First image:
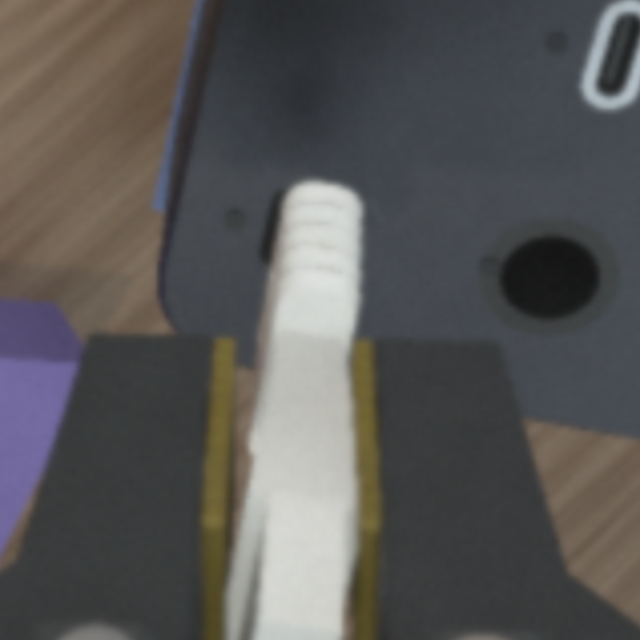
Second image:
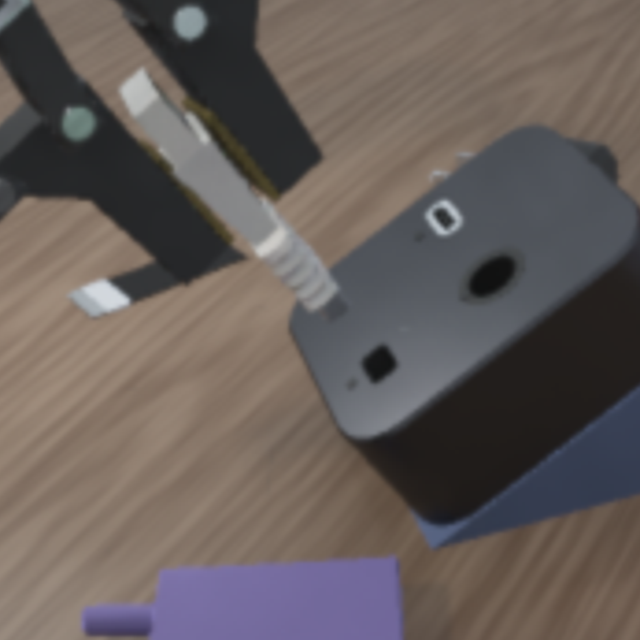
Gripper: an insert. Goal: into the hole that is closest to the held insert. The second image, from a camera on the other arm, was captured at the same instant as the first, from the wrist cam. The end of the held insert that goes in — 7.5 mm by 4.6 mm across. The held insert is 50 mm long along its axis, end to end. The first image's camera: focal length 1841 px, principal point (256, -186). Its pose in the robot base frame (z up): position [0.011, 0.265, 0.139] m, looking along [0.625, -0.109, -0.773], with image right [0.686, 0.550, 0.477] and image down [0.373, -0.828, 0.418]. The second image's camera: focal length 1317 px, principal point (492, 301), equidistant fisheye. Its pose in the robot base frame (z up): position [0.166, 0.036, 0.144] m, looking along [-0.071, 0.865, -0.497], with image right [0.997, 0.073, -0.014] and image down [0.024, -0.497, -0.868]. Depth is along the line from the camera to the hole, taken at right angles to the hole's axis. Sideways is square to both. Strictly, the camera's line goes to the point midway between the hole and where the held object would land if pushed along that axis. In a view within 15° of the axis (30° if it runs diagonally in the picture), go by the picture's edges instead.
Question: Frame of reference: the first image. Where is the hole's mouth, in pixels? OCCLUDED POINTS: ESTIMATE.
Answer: (295, 230)
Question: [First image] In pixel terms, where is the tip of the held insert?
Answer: (311, 228)
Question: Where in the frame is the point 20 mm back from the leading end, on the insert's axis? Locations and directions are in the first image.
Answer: (301, 383)
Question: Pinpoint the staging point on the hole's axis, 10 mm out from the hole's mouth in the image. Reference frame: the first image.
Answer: (295, 298)
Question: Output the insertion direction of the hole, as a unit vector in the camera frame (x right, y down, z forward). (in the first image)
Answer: [0.03, -0.37, 0.93]
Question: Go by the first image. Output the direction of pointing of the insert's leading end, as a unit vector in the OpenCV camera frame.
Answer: [0.07, -0.36, 0.93]
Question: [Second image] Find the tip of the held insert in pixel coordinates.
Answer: (334, 305)
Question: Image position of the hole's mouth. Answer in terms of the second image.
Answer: (379, 363)
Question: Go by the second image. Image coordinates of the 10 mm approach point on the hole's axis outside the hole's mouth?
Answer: (346, 325)
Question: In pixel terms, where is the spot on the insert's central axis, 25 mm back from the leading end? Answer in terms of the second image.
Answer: (242, 205)
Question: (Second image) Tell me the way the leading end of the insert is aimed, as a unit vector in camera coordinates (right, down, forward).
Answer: [0.52, 0.62, 0.59]
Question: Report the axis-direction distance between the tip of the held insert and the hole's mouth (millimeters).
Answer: 9.7
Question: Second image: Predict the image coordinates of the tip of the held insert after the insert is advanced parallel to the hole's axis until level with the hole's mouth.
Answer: (366, 343)
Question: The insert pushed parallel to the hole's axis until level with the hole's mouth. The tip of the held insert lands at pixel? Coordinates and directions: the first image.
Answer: (311, 165)
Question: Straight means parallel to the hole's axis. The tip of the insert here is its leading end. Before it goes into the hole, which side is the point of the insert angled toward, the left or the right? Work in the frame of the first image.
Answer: It's angled toward the right.
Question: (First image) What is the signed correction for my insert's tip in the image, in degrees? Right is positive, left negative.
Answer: -2°
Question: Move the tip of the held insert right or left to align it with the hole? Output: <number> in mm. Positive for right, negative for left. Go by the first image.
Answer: -1.4
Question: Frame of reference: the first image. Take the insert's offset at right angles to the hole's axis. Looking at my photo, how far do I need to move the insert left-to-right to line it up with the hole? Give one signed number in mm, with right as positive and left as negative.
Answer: -1.4 mm
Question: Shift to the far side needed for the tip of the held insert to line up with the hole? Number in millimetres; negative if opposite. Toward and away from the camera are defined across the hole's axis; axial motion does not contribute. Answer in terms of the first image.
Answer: 6.9
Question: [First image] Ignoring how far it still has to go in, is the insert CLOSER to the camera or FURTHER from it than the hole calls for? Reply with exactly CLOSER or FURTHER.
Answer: CLOSER
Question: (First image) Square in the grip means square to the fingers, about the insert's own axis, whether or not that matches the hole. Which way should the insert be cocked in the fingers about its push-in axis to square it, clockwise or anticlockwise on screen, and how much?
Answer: anticlockwise, 9°
